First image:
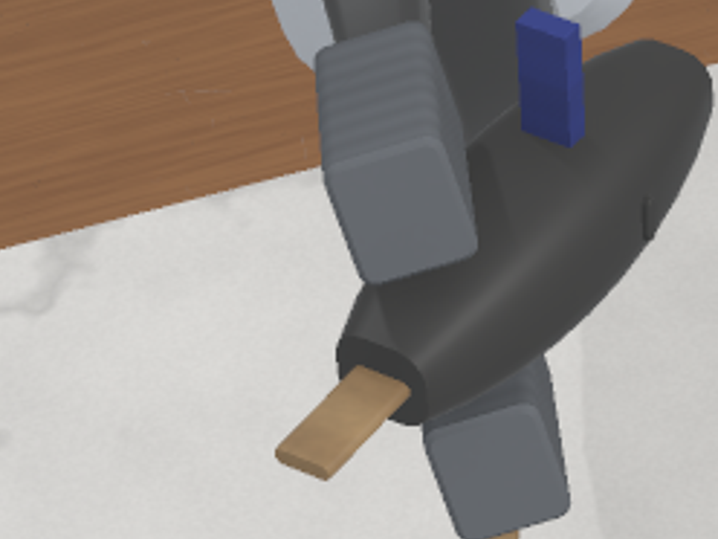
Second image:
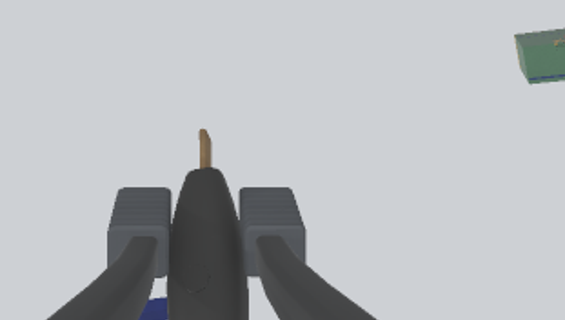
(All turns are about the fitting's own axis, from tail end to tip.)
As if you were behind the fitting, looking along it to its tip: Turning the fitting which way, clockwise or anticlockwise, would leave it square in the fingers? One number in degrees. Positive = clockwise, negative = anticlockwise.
17
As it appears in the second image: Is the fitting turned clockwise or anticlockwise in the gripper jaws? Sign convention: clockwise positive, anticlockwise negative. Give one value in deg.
-17
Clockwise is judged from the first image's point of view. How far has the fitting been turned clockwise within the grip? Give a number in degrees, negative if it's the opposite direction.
17
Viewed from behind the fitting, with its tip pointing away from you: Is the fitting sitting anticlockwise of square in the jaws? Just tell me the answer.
Yes
